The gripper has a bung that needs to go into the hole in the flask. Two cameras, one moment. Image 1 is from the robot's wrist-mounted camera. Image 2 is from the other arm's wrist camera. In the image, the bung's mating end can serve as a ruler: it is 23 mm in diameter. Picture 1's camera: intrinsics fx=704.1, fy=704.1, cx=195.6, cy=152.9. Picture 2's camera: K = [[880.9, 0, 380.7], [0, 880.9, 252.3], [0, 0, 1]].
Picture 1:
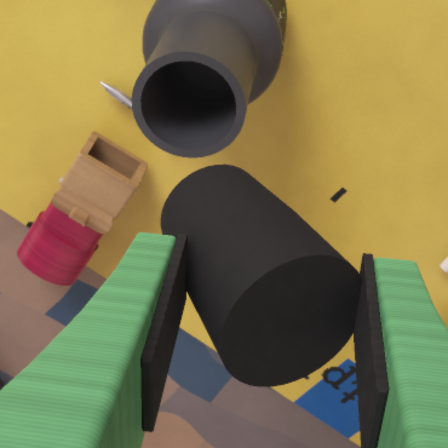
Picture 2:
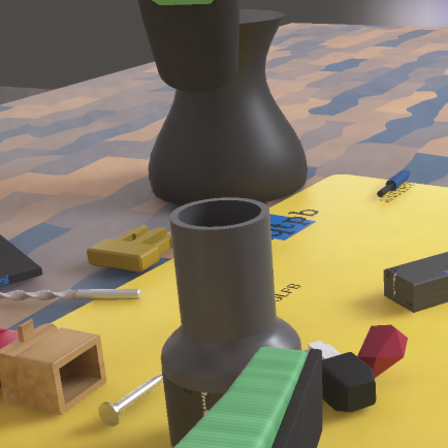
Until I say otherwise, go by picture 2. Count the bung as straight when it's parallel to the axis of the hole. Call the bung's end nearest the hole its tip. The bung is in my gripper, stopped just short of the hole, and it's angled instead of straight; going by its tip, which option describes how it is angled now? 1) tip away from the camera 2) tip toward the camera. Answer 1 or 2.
1

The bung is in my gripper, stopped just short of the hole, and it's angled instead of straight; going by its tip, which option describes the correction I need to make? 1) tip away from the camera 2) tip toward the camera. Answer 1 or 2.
2

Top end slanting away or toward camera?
toward

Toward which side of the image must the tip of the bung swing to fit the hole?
Left

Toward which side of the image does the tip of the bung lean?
Right

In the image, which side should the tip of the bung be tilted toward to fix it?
Left

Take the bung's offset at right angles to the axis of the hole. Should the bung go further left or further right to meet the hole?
right

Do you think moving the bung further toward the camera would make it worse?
Yes
